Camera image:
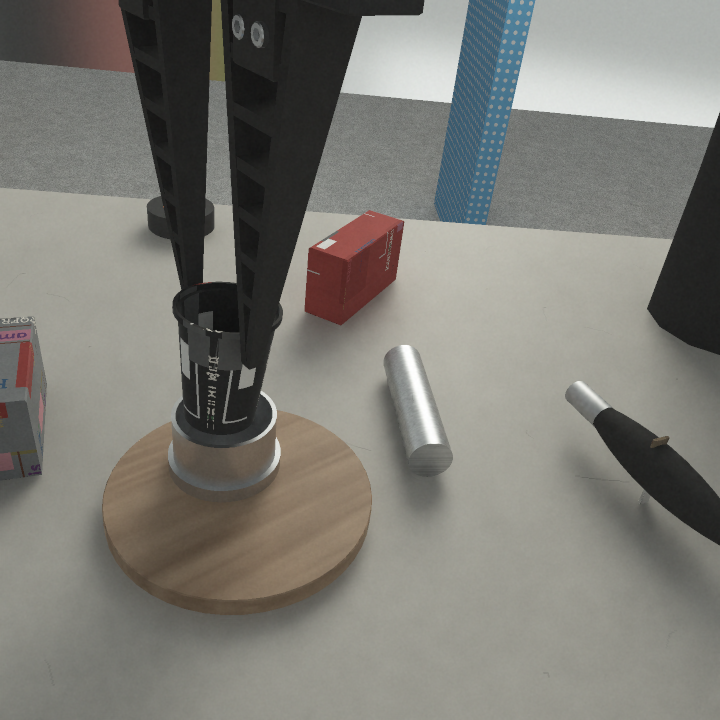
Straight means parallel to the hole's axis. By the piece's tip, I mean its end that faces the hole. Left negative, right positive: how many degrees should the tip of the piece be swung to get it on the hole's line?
4°
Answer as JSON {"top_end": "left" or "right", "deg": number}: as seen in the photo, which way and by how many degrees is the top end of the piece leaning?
{"top_end": "right", "deg": 4}
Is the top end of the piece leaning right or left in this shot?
Right.
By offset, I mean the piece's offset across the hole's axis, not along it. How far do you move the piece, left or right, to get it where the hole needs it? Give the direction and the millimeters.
1.7 mm right
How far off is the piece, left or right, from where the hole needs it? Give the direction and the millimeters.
1.7 mm left
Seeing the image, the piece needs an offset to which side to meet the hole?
The right
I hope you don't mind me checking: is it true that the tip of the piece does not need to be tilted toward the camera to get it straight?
Yes
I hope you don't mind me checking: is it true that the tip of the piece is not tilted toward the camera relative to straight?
No
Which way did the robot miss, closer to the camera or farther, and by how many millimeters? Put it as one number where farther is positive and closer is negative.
-1.7 mm
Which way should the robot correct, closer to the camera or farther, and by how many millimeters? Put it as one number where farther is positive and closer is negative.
+1.7 mm
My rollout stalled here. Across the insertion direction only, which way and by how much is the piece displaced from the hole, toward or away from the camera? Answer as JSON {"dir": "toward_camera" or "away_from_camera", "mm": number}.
{"dir": "toward_camera", "mm": 1.7}
